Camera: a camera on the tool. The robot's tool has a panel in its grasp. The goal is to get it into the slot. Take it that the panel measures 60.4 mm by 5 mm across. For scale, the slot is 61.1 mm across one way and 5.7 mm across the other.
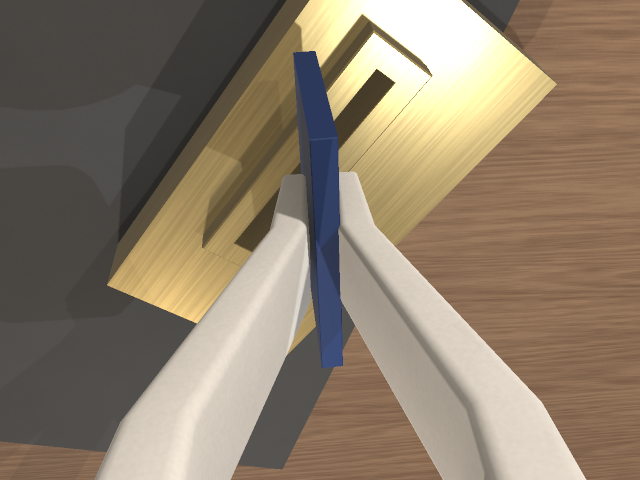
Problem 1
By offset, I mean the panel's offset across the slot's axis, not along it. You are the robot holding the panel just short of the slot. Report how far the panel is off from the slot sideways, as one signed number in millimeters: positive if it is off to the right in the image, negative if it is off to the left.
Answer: +1 mm

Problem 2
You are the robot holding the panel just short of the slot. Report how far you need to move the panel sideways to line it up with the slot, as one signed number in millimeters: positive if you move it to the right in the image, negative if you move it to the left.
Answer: -1 mm

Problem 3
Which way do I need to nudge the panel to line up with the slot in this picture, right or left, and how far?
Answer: Left, 1 mm

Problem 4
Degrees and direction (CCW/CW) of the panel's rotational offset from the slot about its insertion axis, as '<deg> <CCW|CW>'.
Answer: 39 CCW

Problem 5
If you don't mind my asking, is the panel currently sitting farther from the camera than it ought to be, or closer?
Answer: closer
